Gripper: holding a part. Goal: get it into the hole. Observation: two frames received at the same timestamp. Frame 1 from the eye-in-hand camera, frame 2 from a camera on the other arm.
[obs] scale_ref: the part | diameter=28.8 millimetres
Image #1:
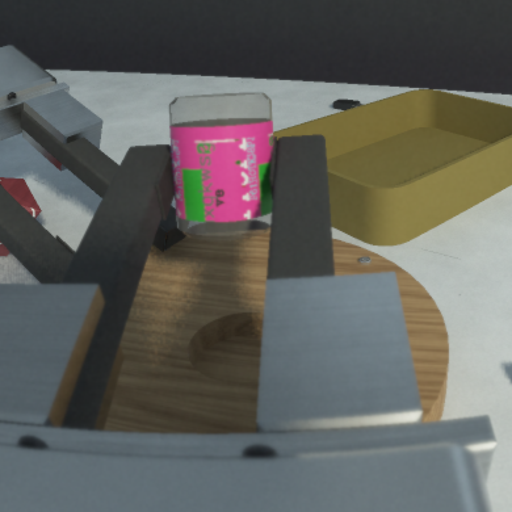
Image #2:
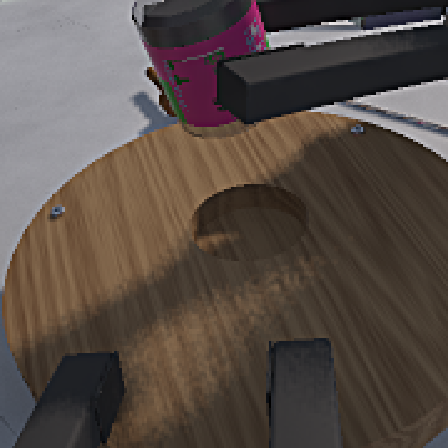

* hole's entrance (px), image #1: (244, 344)
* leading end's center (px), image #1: (227, 229)
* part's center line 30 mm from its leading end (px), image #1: (221, 124)
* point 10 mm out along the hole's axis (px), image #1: (240, 319)
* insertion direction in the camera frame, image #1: [0.05, 0.94, 0.33]
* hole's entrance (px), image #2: (249, 220)
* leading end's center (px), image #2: (231, 107)
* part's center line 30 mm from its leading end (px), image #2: (196, 15)
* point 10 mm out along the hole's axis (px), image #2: (246, 194)
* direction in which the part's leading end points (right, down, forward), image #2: [0.21, 0.54, 0.82]
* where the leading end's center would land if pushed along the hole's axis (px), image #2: (244, 222)
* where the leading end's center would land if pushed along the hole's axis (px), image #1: (244, 341)
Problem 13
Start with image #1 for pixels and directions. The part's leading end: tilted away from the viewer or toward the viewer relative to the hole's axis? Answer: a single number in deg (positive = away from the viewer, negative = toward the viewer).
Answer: -13
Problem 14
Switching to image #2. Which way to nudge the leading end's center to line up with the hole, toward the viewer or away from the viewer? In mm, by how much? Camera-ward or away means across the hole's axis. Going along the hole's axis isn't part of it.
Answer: away, 0.9 mm
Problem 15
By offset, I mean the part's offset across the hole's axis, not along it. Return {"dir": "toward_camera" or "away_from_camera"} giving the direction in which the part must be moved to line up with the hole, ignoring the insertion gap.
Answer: {"dir": "away_from_camera"}
